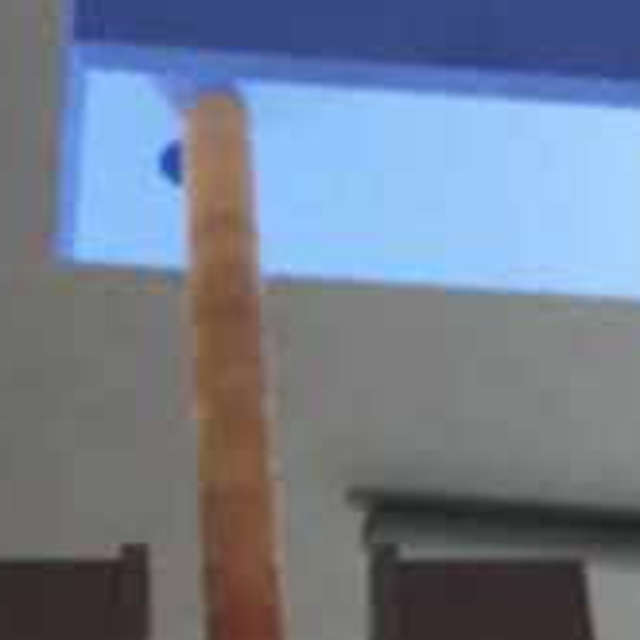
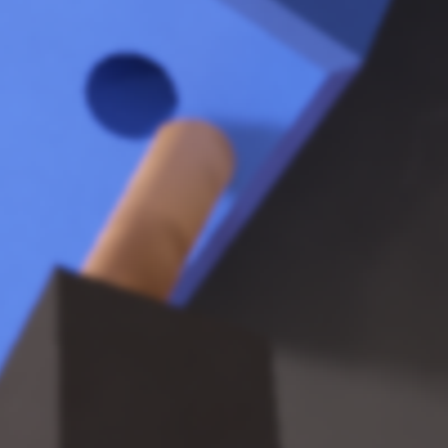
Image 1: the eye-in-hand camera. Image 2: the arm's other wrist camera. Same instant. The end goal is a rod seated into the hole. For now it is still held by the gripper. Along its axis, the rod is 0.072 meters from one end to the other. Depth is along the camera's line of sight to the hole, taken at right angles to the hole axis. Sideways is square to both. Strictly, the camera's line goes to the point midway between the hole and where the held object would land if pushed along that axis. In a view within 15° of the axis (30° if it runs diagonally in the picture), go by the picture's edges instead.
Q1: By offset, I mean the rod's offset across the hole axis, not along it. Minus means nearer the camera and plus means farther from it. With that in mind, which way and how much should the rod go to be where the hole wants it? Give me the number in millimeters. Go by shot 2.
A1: -1.4 mm
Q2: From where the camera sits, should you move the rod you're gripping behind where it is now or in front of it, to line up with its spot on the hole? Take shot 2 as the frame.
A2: In front
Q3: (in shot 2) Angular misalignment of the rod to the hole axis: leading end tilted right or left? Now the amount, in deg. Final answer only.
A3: right, 1°
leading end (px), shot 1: (216, 118)
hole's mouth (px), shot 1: (197, 163)
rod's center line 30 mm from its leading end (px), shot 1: (237, 498)
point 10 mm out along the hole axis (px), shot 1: (196, 280)
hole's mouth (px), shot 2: (131, 96)
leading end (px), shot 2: (194, 156)
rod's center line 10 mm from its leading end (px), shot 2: (146, 245)
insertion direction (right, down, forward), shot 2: [0.26, -0.57, 0.78]
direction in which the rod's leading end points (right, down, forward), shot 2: [0.30, -0.59, 0.75]
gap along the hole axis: 0.3 mm
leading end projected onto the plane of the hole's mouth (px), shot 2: (195, 154)
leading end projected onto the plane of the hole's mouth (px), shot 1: (216, 115)
